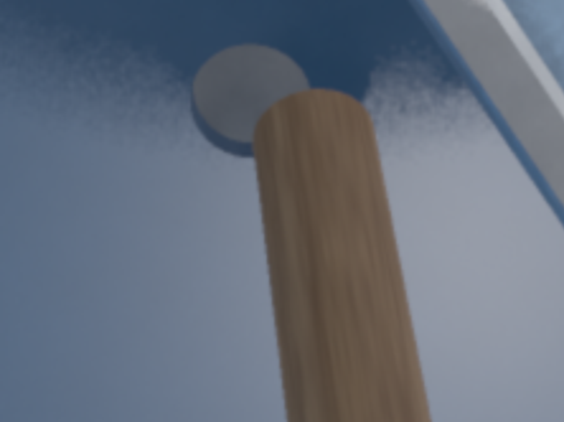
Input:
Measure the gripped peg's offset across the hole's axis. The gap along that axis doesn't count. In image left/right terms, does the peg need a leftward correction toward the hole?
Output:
Yes
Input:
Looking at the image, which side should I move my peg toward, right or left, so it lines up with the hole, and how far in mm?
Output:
Left, 4 mm
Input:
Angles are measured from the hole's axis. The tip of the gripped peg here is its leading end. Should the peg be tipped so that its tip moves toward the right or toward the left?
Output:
Its tip should move toward the right.
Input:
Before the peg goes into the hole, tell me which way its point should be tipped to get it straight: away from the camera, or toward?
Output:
Away
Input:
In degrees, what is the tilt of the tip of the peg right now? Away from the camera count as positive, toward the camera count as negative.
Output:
-16°
